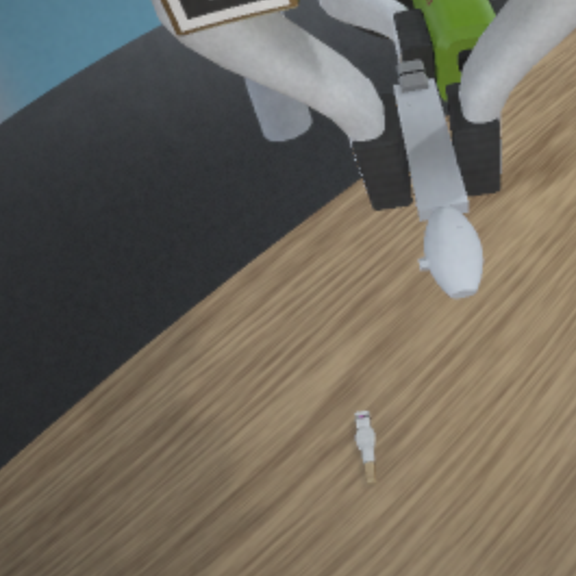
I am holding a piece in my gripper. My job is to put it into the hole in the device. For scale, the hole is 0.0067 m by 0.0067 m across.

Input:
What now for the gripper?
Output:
Shift the piece 14 mm to the right and 7 mm away from the viewer. Then slide it straight in.
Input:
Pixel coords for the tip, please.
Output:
[410, 71]
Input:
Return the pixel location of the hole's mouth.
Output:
[472, 60]
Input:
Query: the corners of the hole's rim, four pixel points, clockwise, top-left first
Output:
[458, 51], [486, 47], [486, 69], [459, 73]
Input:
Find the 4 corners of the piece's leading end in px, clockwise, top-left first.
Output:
[395, 62], [422, 58], [424, 79], [398, 83]
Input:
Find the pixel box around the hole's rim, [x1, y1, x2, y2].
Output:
[458, 47, 486, 73]
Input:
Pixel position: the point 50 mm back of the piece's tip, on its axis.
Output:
[456, 263]
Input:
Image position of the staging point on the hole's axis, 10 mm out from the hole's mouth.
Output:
[482, 86]
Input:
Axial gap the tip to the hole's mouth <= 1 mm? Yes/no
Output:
no
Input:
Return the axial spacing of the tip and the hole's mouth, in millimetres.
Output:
6 mm
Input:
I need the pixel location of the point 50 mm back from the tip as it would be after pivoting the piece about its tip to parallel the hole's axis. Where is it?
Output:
[456, 263]
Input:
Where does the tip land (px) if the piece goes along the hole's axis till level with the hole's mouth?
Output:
[406, 56]
